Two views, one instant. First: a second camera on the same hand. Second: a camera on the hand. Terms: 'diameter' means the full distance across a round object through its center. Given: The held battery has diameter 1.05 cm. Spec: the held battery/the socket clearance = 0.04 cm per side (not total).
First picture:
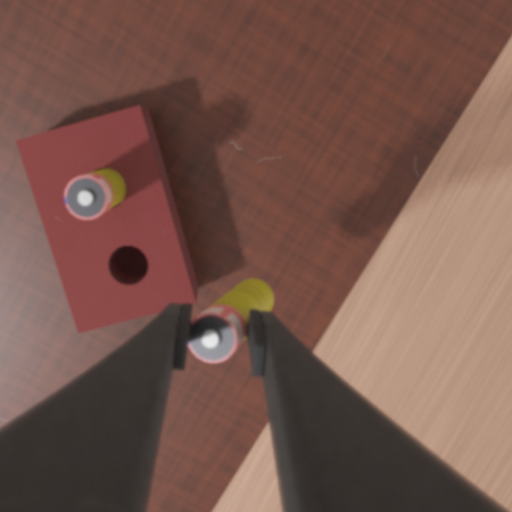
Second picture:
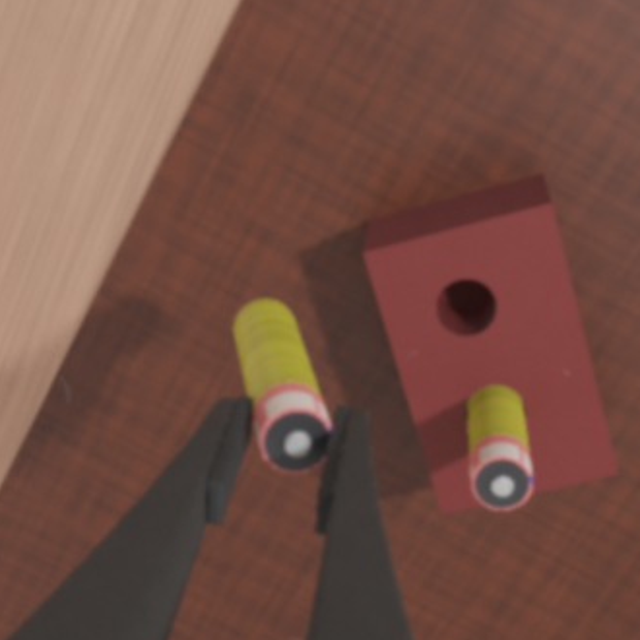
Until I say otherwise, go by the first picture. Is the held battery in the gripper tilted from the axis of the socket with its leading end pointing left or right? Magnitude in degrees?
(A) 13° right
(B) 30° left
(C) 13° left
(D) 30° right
A

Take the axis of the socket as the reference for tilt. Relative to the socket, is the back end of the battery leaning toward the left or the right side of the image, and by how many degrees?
Toward the left side, 13 degrees

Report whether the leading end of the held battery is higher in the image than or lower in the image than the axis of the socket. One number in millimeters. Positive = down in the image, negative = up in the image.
4.7

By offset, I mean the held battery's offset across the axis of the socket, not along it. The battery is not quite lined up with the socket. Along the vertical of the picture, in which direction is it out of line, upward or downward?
Downward

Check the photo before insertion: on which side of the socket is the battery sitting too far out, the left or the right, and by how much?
The right, 34.7 mm

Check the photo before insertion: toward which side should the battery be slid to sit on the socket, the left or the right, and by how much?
The left, 34.7 mm

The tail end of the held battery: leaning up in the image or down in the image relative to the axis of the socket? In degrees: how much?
1° up

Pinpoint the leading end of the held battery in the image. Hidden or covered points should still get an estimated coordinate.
(253, 298)

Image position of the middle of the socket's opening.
(128, 265)

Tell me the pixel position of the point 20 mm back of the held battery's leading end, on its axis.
(237, 314)

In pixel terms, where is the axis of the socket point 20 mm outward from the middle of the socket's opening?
(118, 278)

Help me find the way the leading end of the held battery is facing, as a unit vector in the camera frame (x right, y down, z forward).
[0.24, -0.22, 0.95]

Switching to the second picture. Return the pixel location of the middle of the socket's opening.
(466, 307)

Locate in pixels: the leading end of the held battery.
(264, 327)

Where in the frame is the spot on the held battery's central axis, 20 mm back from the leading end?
(277, 373)

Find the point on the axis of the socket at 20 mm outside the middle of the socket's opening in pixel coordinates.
(468, 347)

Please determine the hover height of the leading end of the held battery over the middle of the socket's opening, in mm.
22.5

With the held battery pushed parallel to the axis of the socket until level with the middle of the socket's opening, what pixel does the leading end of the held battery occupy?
(279, 284)

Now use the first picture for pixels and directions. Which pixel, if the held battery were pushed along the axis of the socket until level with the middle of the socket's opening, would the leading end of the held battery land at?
(251, 281)
